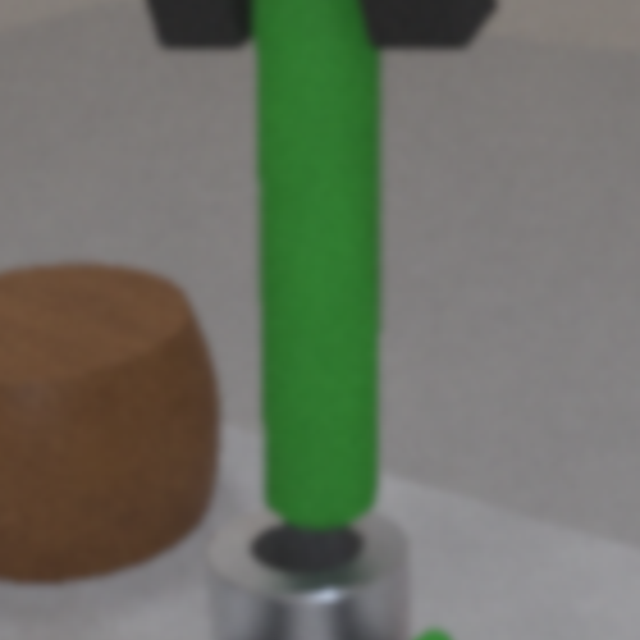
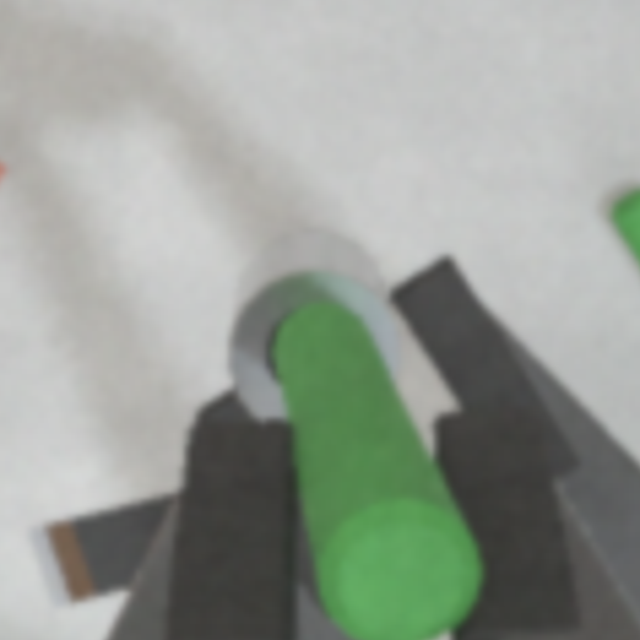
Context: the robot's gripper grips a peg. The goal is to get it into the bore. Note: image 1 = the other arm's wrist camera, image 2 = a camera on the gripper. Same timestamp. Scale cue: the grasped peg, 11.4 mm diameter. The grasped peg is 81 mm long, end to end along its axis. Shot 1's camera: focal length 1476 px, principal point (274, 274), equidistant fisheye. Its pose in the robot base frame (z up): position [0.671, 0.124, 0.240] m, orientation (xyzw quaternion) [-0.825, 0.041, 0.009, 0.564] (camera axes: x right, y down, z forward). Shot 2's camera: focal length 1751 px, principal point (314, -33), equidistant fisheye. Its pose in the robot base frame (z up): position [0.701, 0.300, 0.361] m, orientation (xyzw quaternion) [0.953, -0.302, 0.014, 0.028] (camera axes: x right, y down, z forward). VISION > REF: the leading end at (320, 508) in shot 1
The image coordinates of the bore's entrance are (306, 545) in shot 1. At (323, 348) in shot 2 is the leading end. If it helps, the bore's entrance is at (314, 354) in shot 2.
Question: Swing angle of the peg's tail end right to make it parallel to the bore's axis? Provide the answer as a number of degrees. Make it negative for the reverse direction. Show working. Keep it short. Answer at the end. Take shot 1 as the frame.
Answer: Leading end at (320, 508)
30 mm back along its center line: (319, 219)
If it were straight, that would be at (306, 217)
The difference has a component of 13.5 px right
At about 10.83 px/mm, that's 13.5 / 10.83 = 1.2 mm
Its tail end leans asin(1.2 / 30) = 2° that way, so its leading end points left
So: -2
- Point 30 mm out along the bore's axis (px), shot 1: (291, 259)
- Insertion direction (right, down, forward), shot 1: [0.06, 0.95, 0.30]
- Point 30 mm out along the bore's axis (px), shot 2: (318, 415)
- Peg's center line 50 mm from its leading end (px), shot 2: (362, 464)
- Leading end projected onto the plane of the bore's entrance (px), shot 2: (323, 342)
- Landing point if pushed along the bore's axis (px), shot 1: (322, 541)
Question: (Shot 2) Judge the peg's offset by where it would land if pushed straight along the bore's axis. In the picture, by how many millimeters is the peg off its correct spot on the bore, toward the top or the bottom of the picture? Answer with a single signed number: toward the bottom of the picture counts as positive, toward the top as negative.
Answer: -1.4 mm
